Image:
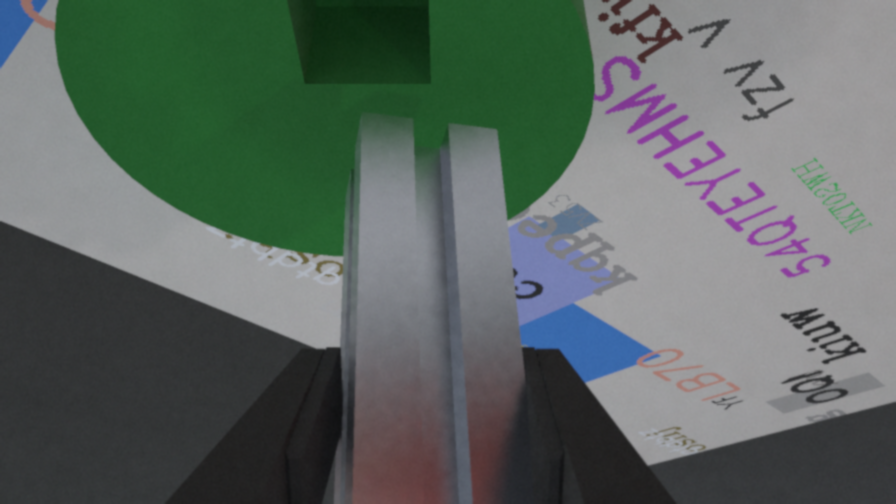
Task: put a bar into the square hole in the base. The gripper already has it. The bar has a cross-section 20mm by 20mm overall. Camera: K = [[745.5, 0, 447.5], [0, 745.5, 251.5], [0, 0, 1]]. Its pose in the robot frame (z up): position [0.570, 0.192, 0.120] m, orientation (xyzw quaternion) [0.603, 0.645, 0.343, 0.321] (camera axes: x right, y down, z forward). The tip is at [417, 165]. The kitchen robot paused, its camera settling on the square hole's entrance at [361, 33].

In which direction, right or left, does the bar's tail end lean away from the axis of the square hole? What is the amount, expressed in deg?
Right, 3 deg

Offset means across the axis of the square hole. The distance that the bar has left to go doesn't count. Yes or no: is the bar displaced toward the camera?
No

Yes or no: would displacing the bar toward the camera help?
Yes

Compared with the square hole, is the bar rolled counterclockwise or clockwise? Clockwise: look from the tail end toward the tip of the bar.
Clockwise

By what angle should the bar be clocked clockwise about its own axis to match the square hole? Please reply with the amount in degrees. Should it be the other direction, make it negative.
-13

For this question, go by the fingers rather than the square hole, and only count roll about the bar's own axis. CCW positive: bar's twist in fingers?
-13°

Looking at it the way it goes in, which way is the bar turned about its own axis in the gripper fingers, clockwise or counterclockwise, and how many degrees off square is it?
13° clockwise

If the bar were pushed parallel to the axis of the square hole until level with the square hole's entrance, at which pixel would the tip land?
[419, 90]

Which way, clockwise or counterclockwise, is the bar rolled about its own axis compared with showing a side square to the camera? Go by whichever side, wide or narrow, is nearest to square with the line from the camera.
Clockwise

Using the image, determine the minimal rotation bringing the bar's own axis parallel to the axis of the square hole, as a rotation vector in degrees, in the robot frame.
[3, 0, 0]

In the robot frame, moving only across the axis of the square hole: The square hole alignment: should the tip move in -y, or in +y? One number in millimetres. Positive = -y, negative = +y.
9.3

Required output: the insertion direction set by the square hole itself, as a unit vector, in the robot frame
[0.00, 0.00, -1.00]

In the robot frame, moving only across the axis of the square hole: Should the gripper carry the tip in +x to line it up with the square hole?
No

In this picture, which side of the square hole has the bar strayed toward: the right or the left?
It has strayed toward the right.

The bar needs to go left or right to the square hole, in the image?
Left

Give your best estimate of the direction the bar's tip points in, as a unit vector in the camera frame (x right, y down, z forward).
[-0.05, -0.83, 0.56]

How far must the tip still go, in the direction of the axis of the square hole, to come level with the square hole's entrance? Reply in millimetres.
16.4 mm
